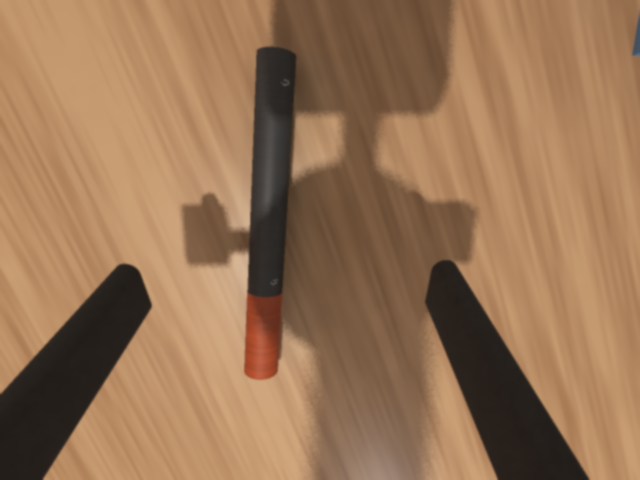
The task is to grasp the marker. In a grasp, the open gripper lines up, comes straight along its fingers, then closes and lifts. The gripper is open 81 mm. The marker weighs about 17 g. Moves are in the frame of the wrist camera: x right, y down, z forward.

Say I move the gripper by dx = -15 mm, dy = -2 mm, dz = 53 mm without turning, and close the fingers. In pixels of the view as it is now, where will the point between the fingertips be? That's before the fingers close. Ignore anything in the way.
(266, 264)

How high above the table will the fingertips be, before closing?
8 mm

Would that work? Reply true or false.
true

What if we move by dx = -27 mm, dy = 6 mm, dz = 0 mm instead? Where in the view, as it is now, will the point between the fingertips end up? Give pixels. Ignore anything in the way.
(195, 306)

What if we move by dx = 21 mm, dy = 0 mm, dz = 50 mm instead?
(345, 269)

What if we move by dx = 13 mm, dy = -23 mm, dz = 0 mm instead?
(331, 205)

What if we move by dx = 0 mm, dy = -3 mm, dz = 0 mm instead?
(287, 275)
